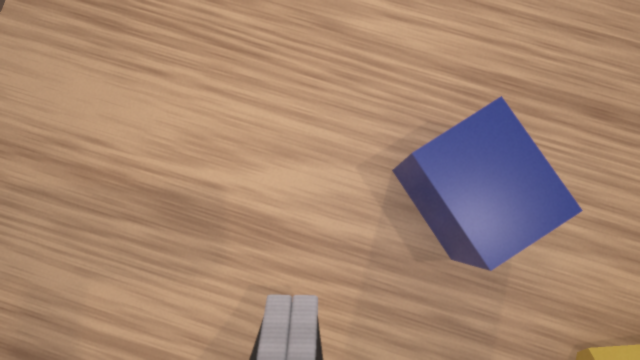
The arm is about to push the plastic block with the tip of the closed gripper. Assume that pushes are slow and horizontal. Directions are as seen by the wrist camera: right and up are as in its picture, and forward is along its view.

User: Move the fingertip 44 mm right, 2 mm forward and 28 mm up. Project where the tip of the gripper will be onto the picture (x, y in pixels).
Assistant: (447, 204)

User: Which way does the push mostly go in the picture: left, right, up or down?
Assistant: right

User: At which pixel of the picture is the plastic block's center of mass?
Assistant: (473, 187)

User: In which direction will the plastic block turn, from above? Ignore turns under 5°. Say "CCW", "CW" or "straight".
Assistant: straight

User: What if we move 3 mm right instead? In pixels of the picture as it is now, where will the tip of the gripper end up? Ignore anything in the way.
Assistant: (302, 305)

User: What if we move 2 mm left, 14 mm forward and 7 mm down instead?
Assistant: (288, 313)

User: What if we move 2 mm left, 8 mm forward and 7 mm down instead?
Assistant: (286, 319)

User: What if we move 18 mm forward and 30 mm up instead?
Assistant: (296, 196)

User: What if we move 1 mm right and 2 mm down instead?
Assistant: (295, 311)
